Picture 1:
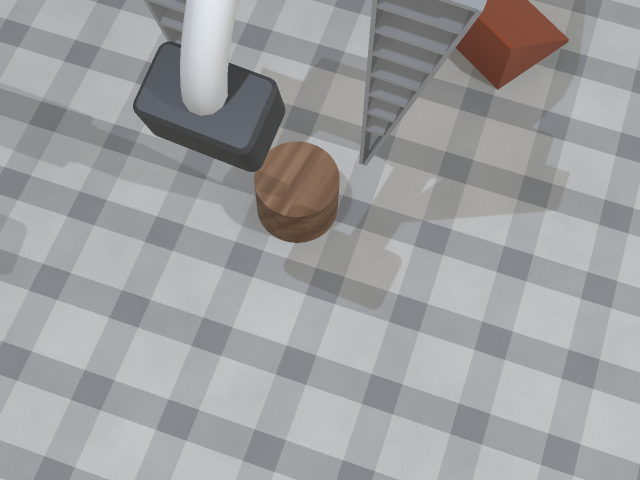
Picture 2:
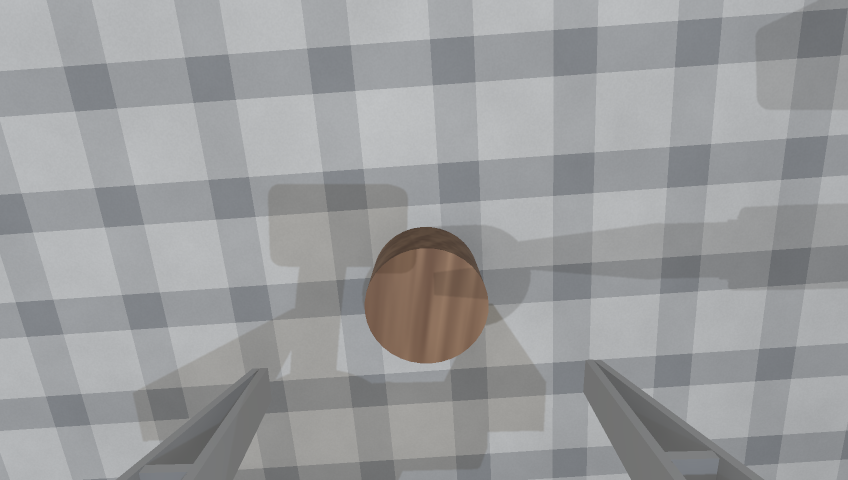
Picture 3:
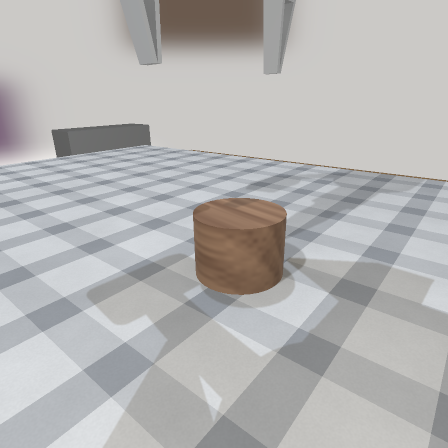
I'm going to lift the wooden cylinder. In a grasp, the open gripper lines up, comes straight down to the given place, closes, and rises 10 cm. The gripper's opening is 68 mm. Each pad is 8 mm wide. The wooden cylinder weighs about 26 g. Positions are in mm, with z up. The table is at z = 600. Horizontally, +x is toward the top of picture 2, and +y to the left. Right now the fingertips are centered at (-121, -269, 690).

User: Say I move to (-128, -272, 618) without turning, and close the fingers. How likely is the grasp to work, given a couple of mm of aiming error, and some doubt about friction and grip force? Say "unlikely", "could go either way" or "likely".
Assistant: likely

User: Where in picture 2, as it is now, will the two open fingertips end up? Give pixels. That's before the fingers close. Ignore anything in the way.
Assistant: (341, 292) and (526, 287)

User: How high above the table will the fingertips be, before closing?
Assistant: 18 mm

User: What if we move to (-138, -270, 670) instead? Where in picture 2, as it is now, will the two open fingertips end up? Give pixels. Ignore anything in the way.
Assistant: (303, 399) and (558, 393)

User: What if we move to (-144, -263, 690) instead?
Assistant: (254, 473) and (551, 466)

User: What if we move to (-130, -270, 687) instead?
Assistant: (282, 413) and (582, 405)

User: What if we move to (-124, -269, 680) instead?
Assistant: (283, 374) and (569, 367)

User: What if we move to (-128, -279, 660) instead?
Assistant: (343, 348) and (584, 342)

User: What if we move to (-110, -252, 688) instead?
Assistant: (192, 334) and (511, 326)

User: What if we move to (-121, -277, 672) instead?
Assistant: (324, 345) and (594, 338)
